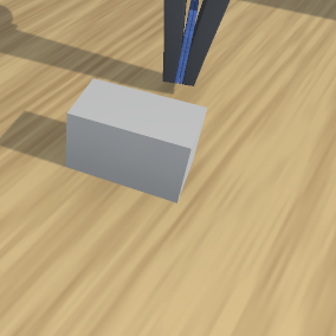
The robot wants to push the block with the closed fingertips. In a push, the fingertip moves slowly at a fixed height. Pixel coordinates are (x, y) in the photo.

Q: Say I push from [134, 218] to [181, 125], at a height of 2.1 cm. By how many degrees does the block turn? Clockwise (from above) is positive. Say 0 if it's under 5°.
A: -47
